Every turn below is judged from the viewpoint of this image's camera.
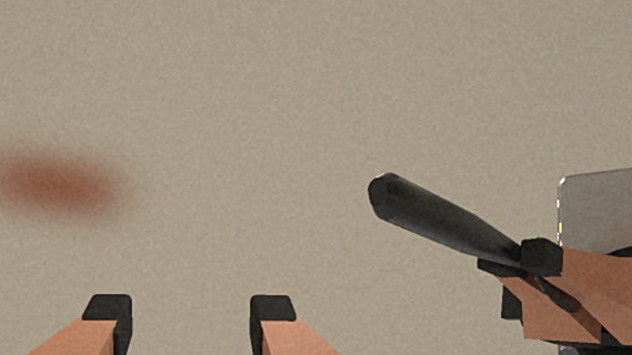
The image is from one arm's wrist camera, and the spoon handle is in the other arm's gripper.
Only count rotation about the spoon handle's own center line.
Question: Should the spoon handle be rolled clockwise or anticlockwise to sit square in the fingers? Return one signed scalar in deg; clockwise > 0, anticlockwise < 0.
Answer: 17
